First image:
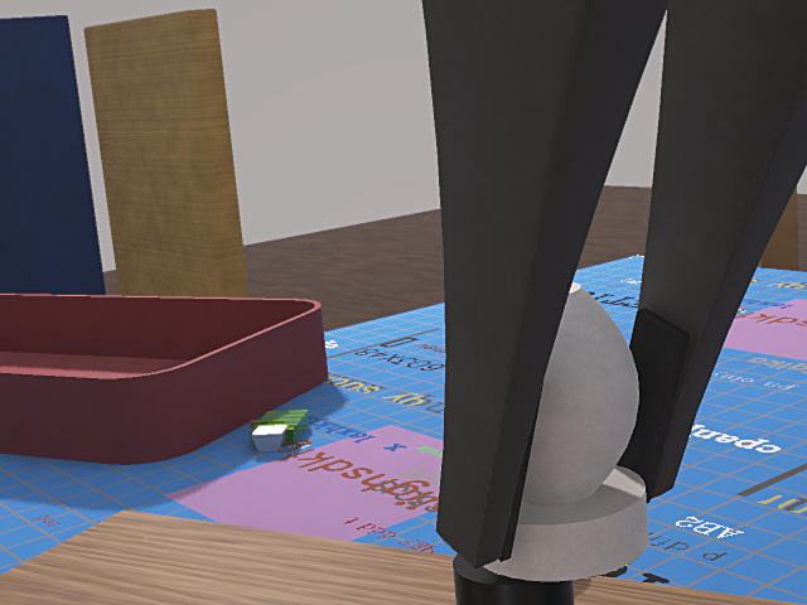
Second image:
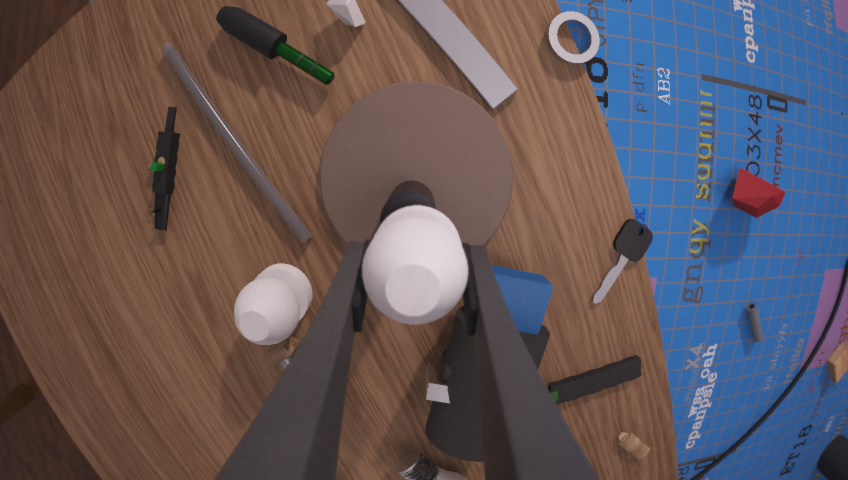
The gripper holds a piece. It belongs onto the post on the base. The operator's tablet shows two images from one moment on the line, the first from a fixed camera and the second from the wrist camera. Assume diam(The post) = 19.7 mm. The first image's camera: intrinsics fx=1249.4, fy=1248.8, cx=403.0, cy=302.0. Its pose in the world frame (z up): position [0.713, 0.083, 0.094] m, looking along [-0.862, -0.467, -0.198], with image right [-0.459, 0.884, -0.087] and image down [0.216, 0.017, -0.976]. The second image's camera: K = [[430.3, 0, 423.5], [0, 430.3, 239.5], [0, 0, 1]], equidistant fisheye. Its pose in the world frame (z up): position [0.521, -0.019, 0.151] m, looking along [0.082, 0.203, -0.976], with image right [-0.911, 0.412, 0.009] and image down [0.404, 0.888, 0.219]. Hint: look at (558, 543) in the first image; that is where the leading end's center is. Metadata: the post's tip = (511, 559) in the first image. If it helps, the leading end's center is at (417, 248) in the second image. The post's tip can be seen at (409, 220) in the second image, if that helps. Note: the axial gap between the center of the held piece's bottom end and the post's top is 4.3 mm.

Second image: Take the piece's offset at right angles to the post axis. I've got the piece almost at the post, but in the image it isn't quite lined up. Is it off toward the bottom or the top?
bottom
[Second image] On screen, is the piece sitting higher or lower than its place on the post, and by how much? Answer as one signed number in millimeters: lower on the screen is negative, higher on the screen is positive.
-9 mm
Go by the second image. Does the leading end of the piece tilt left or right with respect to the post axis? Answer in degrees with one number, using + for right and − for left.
1.0
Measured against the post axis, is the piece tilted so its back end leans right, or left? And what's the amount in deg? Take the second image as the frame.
left, 1.0°
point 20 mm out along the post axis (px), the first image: (503, 444)
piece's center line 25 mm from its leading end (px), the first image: (546, 395)
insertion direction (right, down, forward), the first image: [0.09, 0.98, 0.20]
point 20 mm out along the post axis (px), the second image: (407, 232)
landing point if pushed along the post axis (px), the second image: (417, 245)
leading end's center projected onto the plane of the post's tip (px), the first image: (560, 568)
